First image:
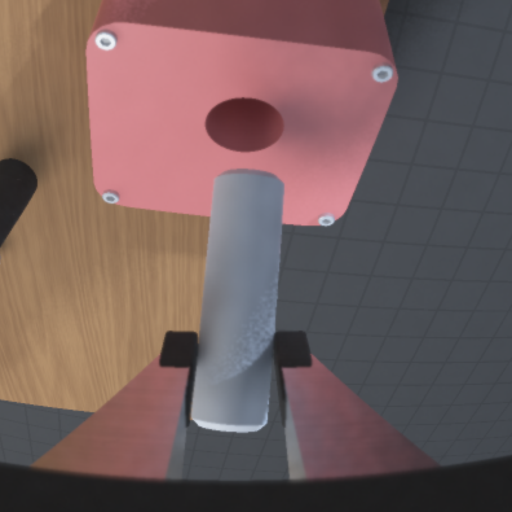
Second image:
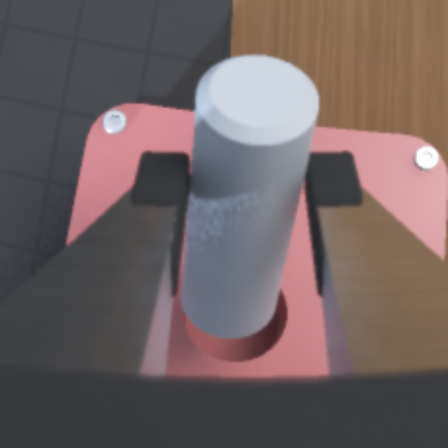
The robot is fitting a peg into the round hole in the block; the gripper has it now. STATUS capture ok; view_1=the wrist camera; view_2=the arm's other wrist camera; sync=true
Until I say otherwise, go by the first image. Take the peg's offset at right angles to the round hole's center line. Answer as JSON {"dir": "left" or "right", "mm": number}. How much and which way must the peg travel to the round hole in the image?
{"dir": "left", "mm": 1.9}
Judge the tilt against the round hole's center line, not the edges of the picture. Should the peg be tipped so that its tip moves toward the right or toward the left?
Its tip should move toward the left.
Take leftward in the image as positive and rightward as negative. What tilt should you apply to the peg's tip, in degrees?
3°
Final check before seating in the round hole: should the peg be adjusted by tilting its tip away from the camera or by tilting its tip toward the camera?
It should be adjusted by tilting its tip 24° away from the camera.
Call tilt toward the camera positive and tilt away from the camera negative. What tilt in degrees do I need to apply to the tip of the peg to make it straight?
-24°
